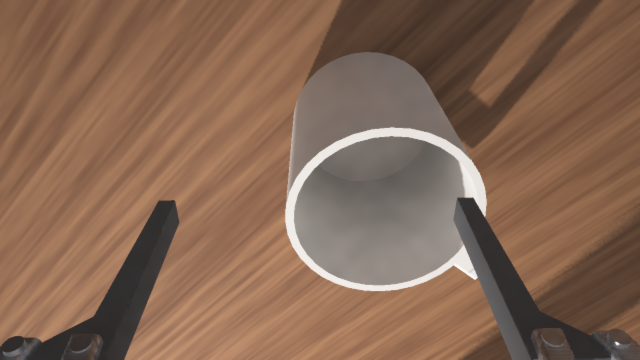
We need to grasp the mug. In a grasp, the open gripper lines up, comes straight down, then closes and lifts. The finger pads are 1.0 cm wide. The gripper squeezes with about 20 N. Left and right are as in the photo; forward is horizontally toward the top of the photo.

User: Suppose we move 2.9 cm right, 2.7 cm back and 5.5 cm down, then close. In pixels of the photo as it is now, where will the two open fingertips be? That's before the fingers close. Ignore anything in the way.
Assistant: (276, 189) and (478, 187)

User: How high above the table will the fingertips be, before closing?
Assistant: 6.5 cm

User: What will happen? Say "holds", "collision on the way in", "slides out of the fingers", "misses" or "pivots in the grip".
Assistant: holds
